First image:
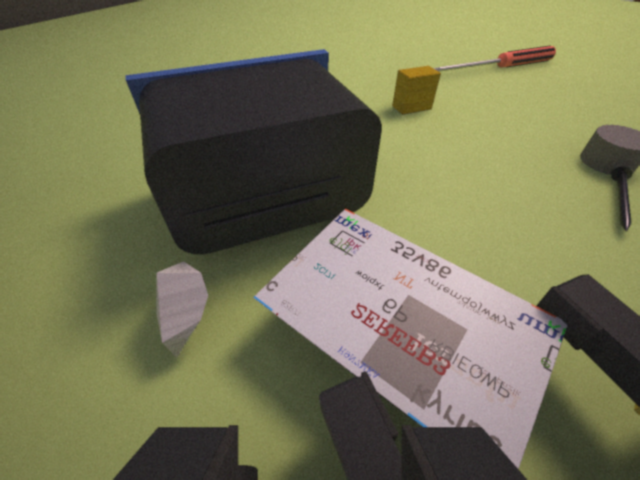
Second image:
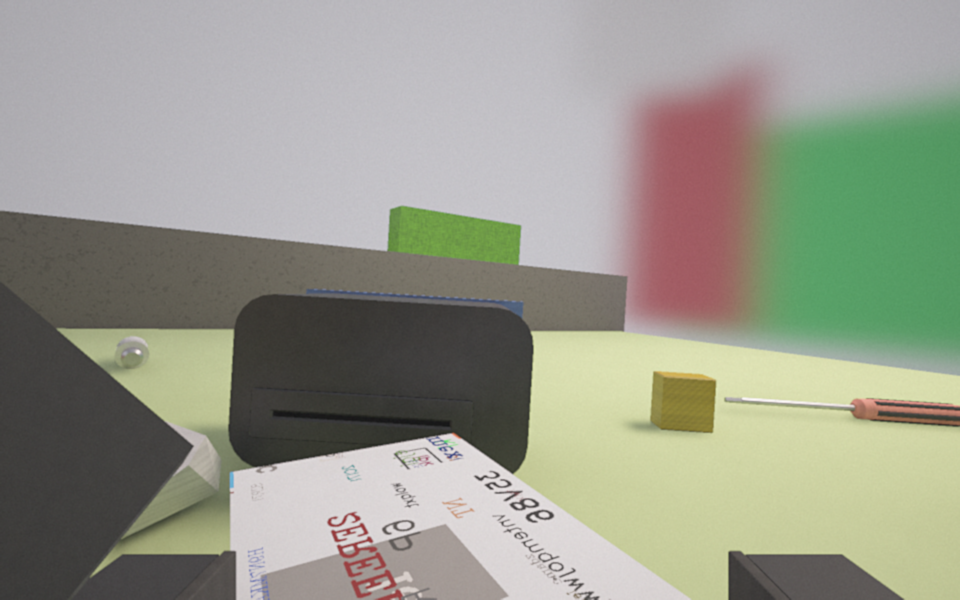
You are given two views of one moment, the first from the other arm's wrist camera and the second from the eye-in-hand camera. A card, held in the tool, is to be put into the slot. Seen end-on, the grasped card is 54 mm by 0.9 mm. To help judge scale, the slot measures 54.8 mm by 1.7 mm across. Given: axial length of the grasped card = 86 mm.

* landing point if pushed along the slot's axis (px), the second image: [379, 421]
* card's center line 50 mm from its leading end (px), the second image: [433, 562]

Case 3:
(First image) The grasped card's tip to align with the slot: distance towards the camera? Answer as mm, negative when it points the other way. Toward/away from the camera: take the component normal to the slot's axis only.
2

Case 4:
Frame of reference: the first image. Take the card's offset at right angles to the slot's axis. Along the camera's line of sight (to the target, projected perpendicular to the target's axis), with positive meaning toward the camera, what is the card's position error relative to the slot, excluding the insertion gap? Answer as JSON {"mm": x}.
{"mm": -2}
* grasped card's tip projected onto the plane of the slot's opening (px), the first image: [282, 206]
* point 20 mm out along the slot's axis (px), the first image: [284, 240]
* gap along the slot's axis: 27 mm
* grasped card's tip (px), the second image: [354, 452]

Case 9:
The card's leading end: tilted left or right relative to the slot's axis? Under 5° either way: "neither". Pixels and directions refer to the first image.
left

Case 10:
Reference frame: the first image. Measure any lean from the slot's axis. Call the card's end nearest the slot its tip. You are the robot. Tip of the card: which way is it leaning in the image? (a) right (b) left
b
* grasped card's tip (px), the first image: [304, 249]

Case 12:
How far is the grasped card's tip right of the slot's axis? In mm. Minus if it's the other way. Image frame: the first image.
5
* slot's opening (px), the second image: [360, 419]

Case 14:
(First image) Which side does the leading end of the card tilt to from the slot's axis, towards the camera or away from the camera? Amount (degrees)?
towards, 8°

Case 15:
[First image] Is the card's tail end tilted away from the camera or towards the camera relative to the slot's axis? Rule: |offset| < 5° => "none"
away
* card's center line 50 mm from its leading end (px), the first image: [422, 321]
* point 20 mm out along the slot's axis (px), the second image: [340, 440]
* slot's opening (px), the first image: [269, 209]
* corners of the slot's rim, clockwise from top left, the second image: [274, 411], [447, 422], [447, 427], [273, 417]

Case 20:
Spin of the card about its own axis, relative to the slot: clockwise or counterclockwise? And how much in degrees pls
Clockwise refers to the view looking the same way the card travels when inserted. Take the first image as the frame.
counterclockwise, 3°

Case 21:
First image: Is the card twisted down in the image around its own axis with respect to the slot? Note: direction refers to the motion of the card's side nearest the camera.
yes
